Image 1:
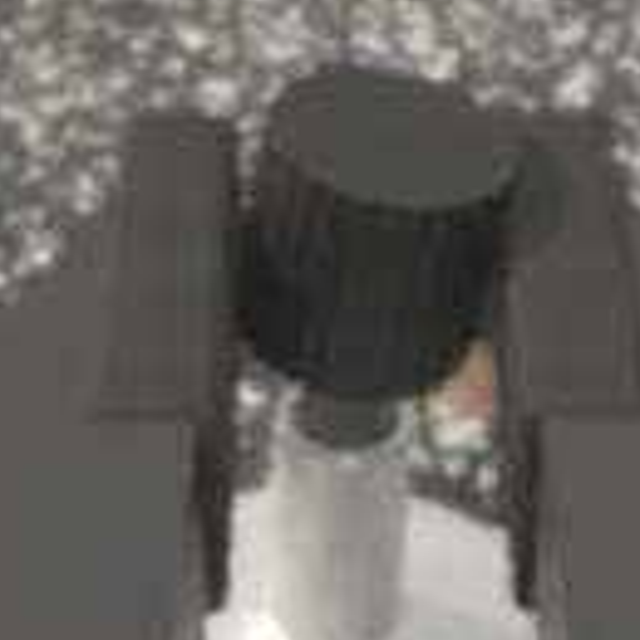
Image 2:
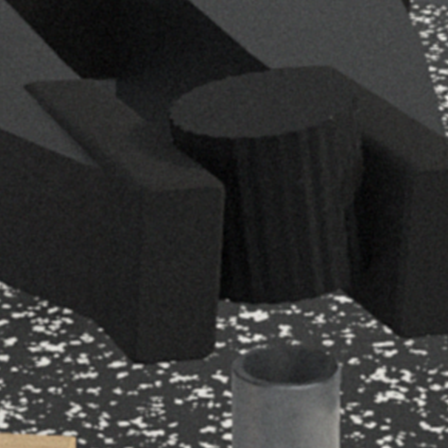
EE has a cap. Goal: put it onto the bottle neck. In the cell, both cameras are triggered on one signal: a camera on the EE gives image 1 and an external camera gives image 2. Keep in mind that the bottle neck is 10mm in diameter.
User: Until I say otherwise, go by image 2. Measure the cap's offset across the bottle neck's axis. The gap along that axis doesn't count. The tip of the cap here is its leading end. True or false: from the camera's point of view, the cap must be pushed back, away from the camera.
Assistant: False
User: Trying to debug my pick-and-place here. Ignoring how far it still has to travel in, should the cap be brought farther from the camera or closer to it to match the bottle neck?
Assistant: Closer
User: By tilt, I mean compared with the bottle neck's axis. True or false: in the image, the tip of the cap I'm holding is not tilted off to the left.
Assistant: True
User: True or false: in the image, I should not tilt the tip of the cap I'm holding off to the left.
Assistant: False
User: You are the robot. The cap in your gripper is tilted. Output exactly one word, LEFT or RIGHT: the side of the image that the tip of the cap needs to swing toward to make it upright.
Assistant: LEFT
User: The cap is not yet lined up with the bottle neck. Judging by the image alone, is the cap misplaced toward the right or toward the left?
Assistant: Toward the left
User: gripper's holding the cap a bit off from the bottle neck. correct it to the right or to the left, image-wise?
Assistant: to the right
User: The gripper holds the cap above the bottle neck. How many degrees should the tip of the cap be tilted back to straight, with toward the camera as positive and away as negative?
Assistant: +3°
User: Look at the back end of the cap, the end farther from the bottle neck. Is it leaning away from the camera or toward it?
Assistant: Toward it
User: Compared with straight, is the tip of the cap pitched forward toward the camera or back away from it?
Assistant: The tip is pitched back away from the camera.
